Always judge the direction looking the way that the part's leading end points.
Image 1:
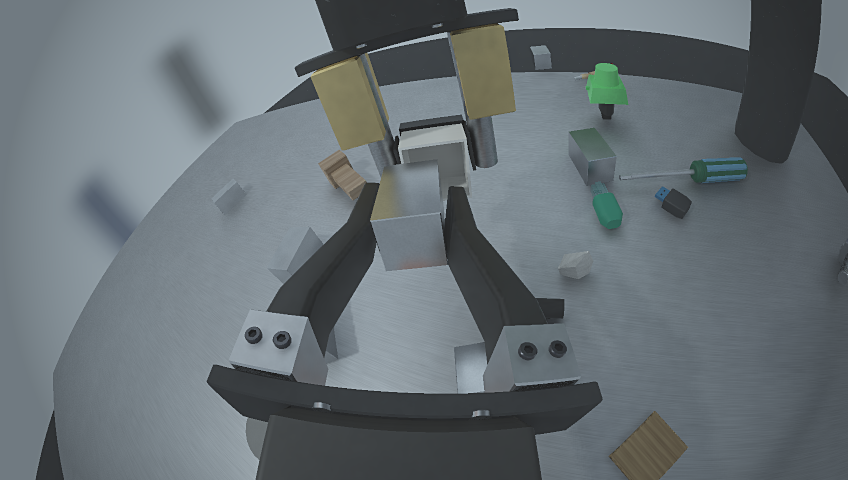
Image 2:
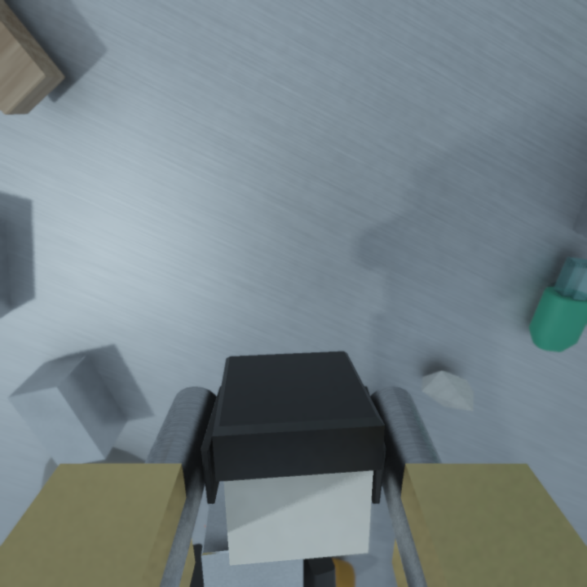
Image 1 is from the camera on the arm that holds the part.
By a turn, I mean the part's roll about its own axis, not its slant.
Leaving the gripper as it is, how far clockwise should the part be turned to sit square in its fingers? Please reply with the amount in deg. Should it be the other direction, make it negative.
+11.3
